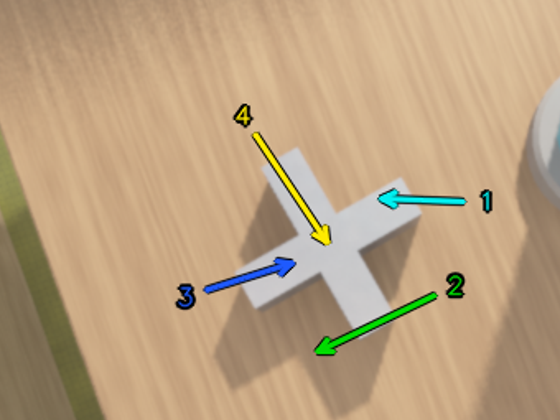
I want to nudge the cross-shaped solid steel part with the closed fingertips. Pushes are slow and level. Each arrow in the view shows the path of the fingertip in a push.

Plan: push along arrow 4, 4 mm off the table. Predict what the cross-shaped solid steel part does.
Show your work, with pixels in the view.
The push goes from (255, 134) to (326, 241).
In the view, it goes mostly down.
The center of mass is at (329, 247).
The push's line passes through the center of mass.
Pushing down, through the center of mass, slides it with almost no turn.
Answer: It slides along with almost no turn.
